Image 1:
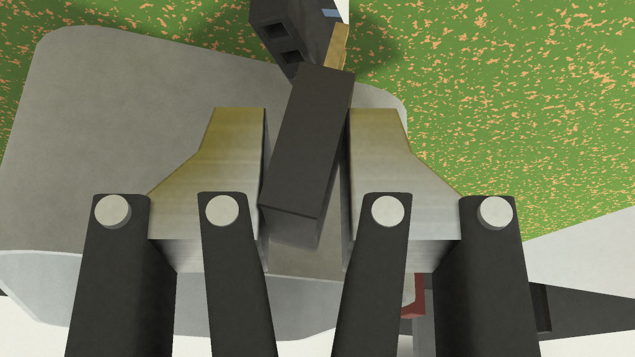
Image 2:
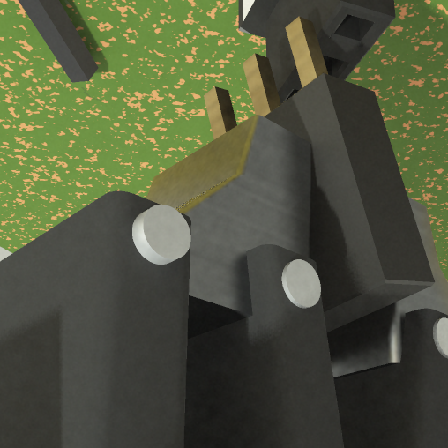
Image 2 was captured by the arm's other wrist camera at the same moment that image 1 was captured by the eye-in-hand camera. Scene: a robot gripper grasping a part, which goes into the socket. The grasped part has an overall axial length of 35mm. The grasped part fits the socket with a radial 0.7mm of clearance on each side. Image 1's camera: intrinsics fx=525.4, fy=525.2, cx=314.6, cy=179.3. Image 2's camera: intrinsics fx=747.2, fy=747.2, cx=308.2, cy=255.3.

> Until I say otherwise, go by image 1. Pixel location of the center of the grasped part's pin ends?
(339, 52)

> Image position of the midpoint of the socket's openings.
(292, 58)

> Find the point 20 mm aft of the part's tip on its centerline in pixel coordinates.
(313, 149)

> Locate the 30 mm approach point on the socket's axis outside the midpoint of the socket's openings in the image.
(284, 203)

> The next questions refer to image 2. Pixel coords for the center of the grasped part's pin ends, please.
(255, 60)

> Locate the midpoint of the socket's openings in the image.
(326, 68)

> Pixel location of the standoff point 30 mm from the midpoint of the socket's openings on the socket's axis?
(336, 279)

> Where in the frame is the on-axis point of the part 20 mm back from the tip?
(293, 202)

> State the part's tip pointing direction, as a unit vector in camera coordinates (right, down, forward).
[-0.25, -0.92, 0.30]

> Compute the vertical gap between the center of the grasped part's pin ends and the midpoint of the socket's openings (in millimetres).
1 mm

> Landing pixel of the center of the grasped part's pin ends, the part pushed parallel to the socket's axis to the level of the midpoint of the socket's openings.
(255, 53)

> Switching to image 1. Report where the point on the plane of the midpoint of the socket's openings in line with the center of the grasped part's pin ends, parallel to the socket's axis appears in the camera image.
(340, 47)

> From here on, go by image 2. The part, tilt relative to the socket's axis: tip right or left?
Left

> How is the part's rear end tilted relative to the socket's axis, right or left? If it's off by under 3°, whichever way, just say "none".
Right

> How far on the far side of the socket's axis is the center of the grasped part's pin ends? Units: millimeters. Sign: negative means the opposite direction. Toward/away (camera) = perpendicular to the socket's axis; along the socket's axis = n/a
-4

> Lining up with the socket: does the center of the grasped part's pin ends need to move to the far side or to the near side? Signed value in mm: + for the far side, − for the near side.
+4

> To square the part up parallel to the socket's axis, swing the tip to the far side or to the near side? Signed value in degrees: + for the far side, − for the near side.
+5.5

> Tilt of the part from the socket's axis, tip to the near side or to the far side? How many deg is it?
Near side, 5.5°

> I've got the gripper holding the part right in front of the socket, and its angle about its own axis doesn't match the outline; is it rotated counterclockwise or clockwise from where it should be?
It's rotated 20.7° clockwise from where it should be.

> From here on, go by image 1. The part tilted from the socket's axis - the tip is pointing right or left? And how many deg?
Right, 12.6°
